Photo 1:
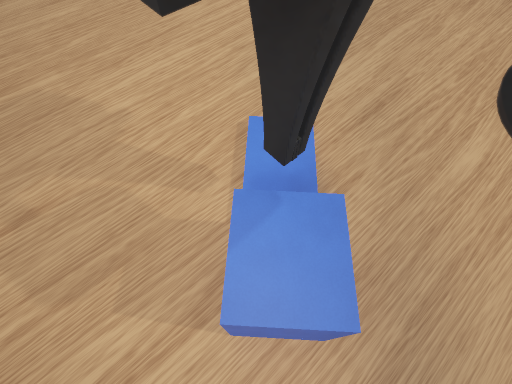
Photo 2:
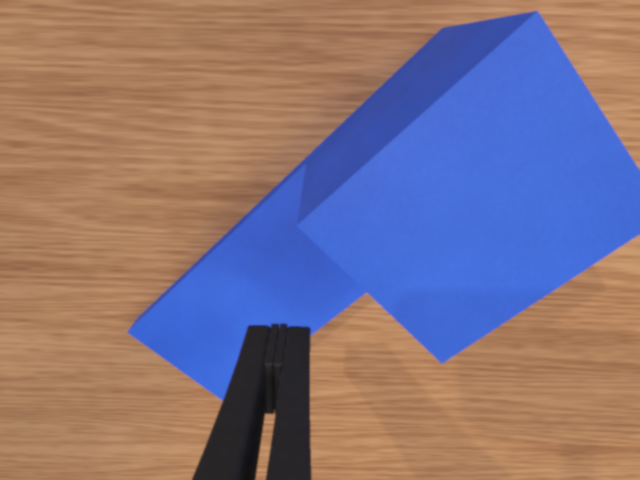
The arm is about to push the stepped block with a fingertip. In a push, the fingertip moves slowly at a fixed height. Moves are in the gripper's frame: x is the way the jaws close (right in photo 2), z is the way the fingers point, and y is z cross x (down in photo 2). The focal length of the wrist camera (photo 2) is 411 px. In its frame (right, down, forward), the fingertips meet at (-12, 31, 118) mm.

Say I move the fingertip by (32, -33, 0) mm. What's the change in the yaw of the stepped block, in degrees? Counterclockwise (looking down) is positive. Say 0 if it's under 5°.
0

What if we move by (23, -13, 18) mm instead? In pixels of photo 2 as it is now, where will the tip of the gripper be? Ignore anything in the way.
(359, 279)

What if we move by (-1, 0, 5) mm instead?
(278, 334)
